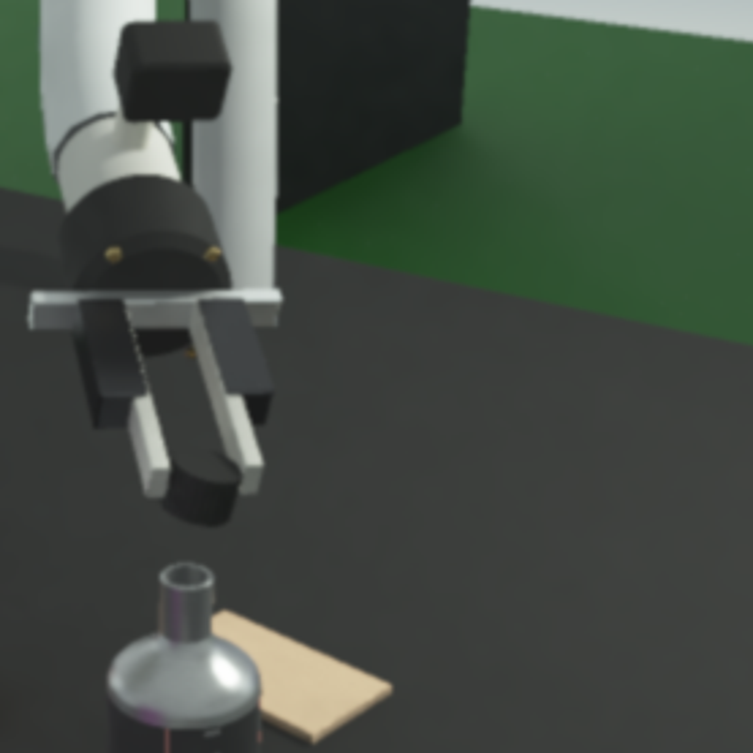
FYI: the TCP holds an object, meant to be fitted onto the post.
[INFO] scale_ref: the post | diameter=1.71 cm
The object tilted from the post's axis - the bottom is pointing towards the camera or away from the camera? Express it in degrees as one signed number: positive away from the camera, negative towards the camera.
0.1
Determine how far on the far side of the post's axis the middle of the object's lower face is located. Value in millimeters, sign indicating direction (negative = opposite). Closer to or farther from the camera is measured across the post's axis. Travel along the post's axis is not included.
-1
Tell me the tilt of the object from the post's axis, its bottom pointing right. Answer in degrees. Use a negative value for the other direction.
-14.4
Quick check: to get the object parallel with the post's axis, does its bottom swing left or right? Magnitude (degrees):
right, 14.4 degrees
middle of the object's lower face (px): (194, 508)
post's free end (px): (186, 576)
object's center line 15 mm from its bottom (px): (207, 466)
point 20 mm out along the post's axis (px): (187, 520)
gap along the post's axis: 25 mm
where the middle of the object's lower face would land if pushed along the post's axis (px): (192, 577)
